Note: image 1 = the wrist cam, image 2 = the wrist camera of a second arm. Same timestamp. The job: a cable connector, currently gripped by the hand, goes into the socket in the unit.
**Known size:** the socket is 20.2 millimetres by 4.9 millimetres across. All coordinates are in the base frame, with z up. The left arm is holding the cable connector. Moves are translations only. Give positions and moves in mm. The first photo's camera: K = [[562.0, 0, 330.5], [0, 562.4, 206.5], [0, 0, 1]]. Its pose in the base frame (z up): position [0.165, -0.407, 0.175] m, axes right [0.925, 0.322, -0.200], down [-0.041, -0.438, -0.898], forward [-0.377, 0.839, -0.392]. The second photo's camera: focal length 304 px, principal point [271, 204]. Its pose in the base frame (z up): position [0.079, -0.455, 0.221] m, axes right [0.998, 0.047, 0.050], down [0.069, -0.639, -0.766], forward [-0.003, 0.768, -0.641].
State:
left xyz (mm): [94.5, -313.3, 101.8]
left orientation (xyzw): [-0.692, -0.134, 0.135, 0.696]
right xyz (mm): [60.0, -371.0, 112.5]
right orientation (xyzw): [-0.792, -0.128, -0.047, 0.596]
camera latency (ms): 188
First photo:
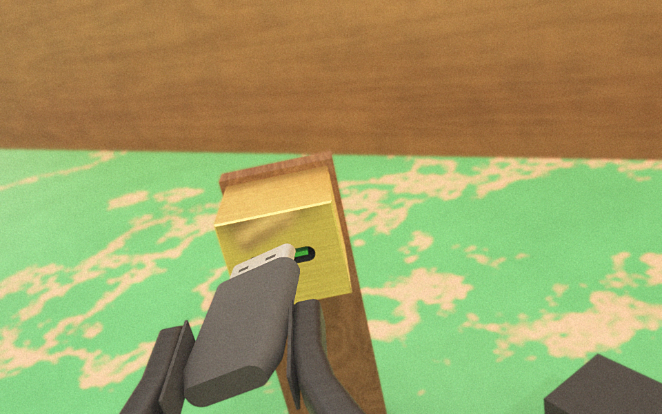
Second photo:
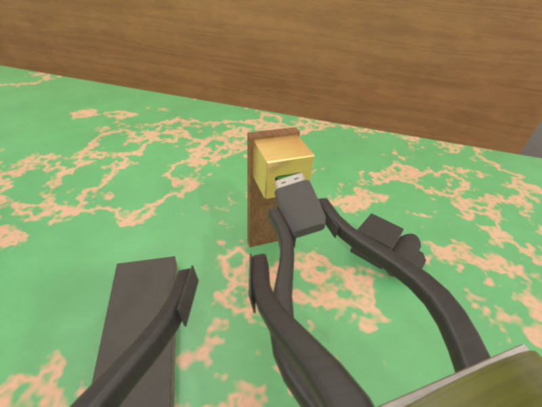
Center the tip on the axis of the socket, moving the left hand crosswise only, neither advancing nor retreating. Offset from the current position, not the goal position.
[3.2, 1.3, -5.1]
